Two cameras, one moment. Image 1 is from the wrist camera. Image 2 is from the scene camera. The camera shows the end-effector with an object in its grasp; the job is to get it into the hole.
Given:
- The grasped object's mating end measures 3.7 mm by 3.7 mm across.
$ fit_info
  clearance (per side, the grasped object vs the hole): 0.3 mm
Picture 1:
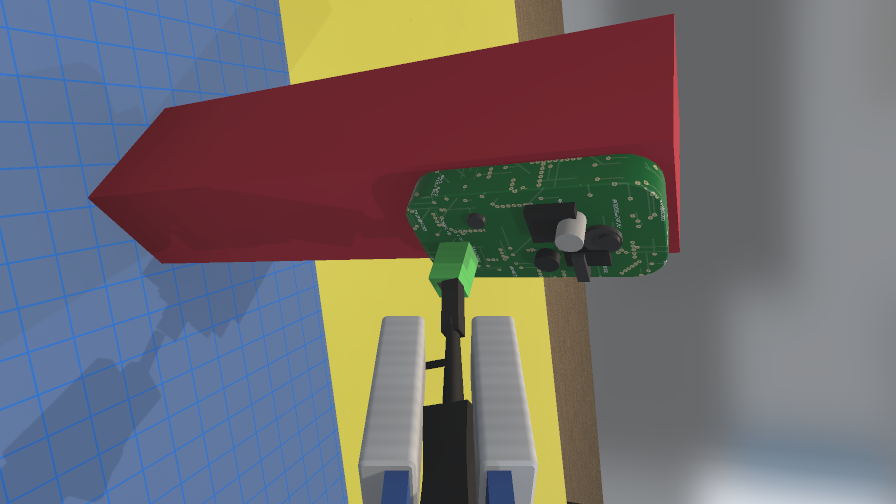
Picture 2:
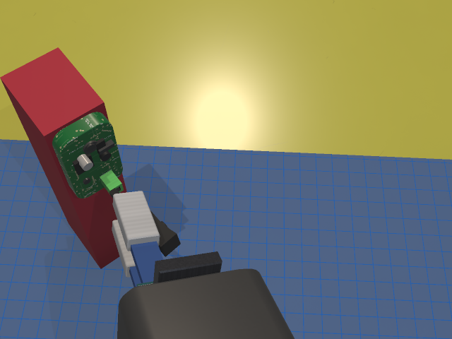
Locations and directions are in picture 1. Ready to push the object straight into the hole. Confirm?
No. Tilt the object's tail end 14° to the left, pivoting on its tip. Twist it 2° clockwise, as seen from its tail end. Shift the object 1 mm to the left and 3 mm away from the viewer. Then slide it straight in.
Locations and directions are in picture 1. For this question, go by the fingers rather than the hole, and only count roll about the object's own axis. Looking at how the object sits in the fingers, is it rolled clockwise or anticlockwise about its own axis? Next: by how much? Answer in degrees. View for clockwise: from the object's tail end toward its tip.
22° anticlockwise
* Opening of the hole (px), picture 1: (448, 288)
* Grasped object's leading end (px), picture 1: (452, 283)
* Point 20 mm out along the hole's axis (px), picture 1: (424, 369)
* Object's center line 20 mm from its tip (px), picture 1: (453, 370)
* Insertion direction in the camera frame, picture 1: [0.24, -0.78, 0.58]
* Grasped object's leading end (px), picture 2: (112, 192)
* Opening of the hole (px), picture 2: (117, 190)
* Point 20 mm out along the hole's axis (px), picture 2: (138, 217)
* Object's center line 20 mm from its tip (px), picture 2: (135, 213)
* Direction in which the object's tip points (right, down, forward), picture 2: [-0.67, -0.50, 0.55]
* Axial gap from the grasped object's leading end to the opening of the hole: 1 mm
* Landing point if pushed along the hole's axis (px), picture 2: (111, 191)
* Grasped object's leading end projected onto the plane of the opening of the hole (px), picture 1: (453, 280)
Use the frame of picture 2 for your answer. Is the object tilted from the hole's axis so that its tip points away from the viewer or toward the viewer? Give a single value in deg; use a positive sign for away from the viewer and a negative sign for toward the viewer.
12
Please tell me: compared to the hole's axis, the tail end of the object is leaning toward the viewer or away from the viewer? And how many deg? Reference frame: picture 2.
12° toward
